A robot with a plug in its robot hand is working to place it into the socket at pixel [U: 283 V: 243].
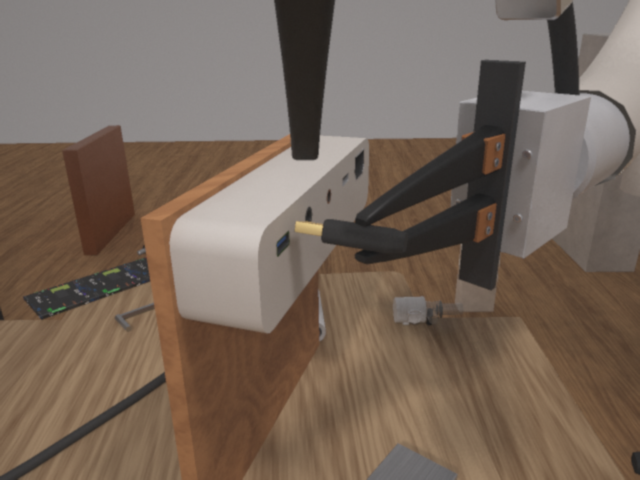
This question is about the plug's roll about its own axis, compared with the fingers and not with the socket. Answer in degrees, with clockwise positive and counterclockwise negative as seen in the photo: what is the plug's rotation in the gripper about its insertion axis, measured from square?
+21°

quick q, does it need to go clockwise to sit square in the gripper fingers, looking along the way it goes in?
no

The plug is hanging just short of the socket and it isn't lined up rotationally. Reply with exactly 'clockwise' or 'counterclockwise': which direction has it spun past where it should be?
clockwise

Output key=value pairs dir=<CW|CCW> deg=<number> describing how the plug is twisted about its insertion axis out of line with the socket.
dir=CW deg=21

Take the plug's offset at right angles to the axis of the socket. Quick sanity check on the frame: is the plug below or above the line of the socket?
Above

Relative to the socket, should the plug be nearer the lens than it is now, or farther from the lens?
Nearer

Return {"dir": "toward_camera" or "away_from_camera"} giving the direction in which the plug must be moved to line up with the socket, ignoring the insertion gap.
{"dir": "toward_camera"}

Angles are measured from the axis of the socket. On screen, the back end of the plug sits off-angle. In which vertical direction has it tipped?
Down

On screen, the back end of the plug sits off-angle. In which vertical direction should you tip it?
Up

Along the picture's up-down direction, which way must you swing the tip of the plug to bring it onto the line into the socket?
Downward
